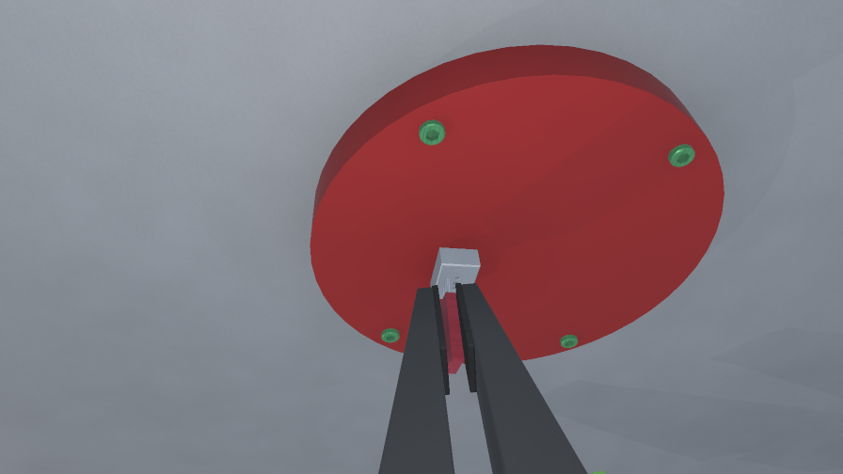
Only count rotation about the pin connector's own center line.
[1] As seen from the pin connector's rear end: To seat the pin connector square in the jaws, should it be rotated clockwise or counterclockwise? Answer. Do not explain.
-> counterclockwise

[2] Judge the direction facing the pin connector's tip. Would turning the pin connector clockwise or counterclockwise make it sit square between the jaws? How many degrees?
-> 16 degrees clockwise
